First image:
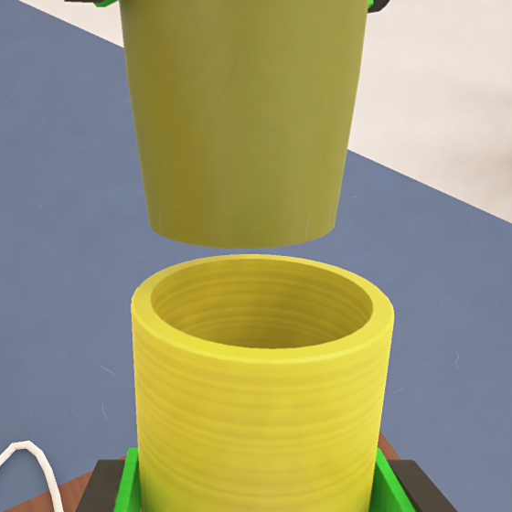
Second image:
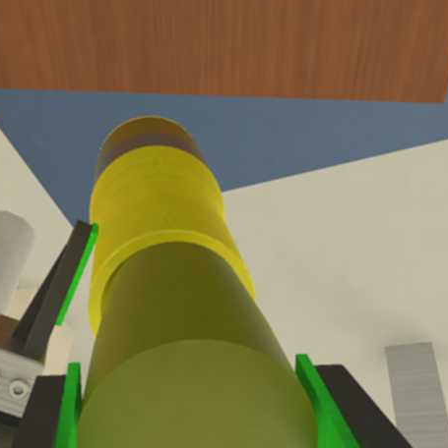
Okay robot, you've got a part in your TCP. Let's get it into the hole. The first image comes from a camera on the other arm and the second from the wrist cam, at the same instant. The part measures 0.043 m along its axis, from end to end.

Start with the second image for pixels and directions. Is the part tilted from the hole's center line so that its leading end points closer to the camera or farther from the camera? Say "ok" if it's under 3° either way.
ok

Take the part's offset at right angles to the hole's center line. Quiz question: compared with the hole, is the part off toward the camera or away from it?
Toward it

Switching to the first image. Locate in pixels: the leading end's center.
[240, 219]

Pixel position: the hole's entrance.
[259, 295]

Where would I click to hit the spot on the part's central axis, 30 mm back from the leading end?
[242, 13]

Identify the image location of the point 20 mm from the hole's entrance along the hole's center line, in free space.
[264, 166]

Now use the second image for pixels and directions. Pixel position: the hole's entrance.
[172, 309]

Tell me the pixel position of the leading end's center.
[175, 304]

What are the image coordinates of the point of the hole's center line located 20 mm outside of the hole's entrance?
[180, 357]

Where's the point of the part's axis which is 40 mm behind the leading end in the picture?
[194, 431]

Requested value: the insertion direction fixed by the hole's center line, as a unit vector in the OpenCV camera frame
[-0.03, -0.26, 0.97]

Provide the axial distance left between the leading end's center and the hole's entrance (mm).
10.5 mm

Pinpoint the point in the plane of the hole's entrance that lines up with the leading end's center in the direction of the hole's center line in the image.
[172, 282]

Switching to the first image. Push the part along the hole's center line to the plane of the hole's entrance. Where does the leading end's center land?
[239, 280]

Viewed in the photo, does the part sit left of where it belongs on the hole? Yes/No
Yes

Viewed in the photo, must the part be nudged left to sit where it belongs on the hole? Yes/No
No
